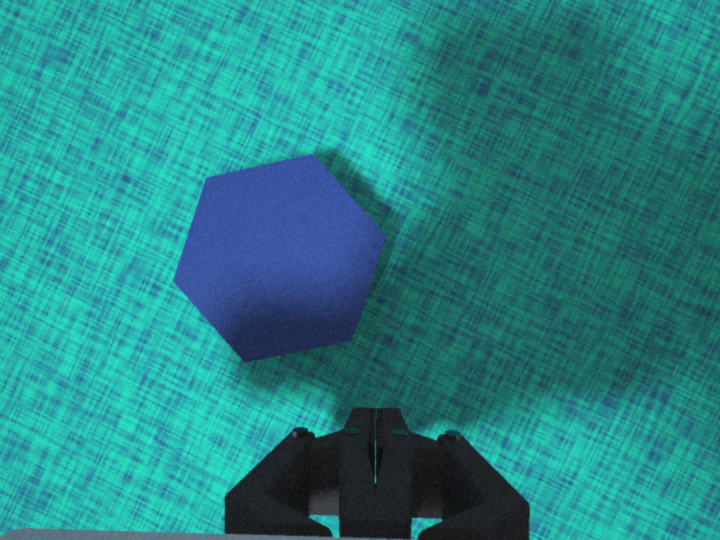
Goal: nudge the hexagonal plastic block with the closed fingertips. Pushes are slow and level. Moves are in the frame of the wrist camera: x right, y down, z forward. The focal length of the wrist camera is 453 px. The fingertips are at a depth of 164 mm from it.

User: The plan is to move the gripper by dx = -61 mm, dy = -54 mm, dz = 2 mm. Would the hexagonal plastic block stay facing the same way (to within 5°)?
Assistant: No.

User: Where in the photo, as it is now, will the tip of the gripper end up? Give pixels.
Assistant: [210, 286]

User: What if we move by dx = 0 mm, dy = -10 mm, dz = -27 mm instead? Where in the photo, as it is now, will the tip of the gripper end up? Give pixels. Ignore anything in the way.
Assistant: [378, 434]

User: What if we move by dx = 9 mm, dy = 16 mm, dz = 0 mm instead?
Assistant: [400, 479]

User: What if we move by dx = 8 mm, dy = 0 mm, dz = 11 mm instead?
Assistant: [395, 424]

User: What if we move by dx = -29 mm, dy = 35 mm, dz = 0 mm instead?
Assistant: [296, 532]

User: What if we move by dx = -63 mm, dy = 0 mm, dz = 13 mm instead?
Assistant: [212, 422]
